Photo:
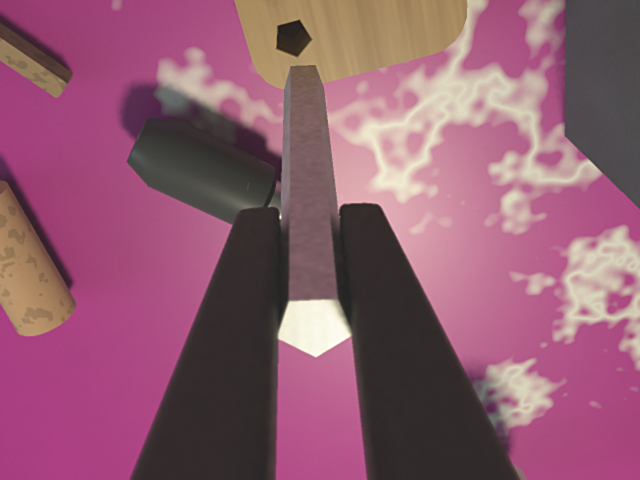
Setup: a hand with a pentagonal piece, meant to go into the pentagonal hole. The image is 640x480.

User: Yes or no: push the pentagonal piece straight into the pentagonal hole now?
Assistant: No. Tilt the pentagonal piece's rear end 3° to the right, pivoting on its tip. Twist it 12° anticlockwise, as seen from its rear end. Shift the pentagonal piece 1.9 mm nearer to the camera. Then push it straight in.
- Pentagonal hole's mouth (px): (292, 38)
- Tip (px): (303, 82)
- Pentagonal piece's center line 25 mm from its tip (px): (306, 135)
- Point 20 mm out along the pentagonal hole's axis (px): (298, 65)
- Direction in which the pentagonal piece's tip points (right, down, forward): [-0.04, -0.53, 0.85]

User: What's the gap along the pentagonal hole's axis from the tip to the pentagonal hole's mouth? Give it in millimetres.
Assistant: Unclear from nearly end-on: probably 21 to 38 mm. A look from the side would settle it.
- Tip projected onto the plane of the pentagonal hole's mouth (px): (296, 46)
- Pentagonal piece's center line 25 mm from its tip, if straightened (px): (314, 132)
